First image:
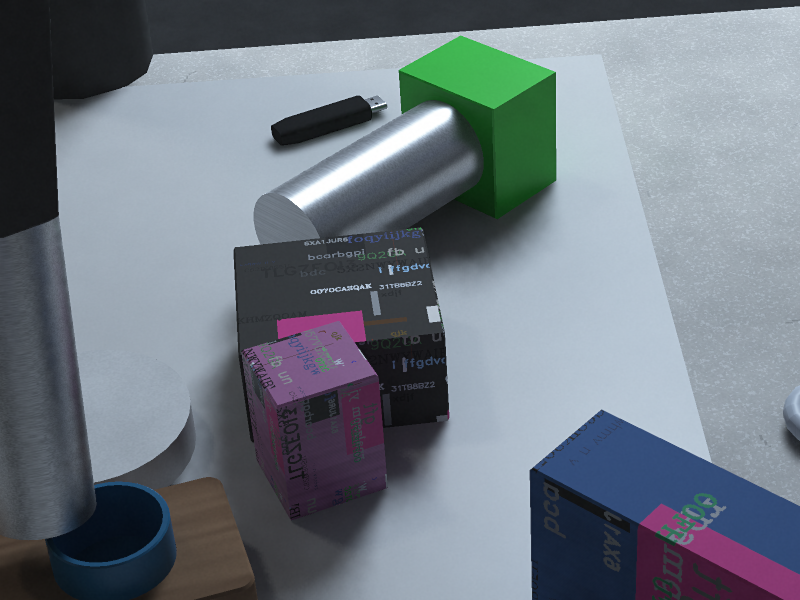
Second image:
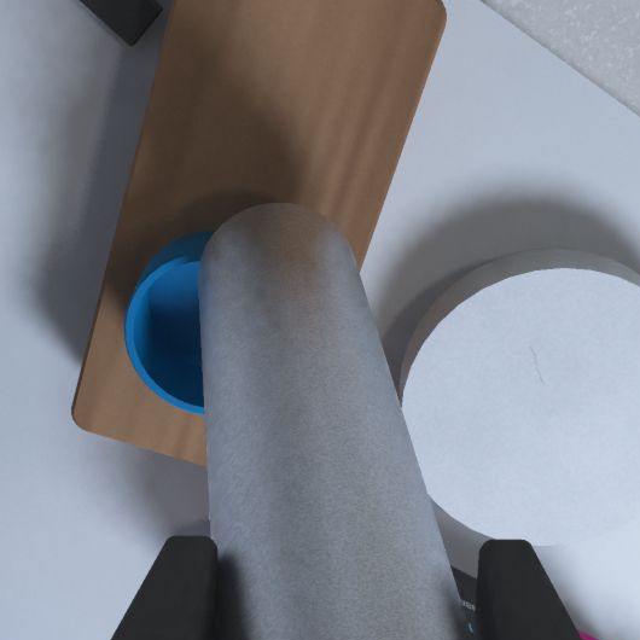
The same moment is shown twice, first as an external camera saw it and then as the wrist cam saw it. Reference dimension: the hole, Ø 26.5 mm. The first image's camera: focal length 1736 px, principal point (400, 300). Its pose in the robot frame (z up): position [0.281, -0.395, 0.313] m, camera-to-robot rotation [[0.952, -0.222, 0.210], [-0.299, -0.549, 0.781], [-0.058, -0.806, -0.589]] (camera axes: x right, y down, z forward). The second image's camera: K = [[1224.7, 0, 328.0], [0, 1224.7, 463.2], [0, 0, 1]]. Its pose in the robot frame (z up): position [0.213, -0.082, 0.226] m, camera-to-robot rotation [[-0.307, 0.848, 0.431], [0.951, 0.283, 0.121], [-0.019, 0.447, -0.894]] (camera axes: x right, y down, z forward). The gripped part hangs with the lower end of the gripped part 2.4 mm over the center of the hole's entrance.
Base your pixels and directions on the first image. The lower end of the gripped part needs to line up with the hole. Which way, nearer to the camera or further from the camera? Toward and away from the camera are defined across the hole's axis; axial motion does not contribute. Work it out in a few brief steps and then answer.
The first image: tip at (41, 509), hole at (107, 522)
The second image: tip at (277, 278), hole at (211, 336)
Let g be the gap along the axis, d the offset away from the first image's camera, and s the offset to the right in the first image
s ≈ -14.2 mm
In the first image it looks 6.6 mm out along the axis: 0.74 g + 0.67 d + 0.02 s = 6.6
In the second image it looks 7.6 mm across the axis (right is positive): 1.0 d - 0.01 s = 7.6
Solving: g = 2.6 mm, d = 7.5 mm
So: Nearer
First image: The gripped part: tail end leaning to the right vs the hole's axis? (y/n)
Yes
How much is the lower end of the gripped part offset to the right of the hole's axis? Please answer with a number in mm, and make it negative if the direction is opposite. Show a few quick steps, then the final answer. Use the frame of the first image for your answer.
Tip at (41, 509), hole at (107, 522)
Gap along the axis ≈ 2.4 mm
Pushed straight in, it lands at (43, 516)
Its miss has a component of 60.8 px to the left
Scale that way ≈ 4.29 px/mm
Offset = 60.8 / 4.29 = 14.2 mm
So: -14.2
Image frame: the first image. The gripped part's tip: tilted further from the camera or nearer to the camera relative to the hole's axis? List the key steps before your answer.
Tip at (41, 509)
50 mm back along its center line: (14, 322)
If it were straight, that would be at (1, 343)
The difference has a component of 20.5 px further from the camera
At about 2.58 px/mm, that's 20.5 / 2.58 = 7.9 mm
Its tail end leans asin(7.9 / 50) = 9° that way, so its tip points nearer to the camera
So: Nearer
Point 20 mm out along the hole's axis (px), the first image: (93, 459)
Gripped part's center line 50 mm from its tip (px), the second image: (306, 441)
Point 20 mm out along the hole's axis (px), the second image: (197, 382)
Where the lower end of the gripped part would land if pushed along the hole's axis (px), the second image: (278, 273)
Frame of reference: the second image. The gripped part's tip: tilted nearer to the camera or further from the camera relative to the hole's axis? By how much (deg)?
Nearer, 5°
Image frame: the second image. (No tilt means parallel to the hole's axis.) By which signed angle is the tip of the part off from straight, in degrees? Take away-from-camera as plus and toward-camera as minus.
-5°
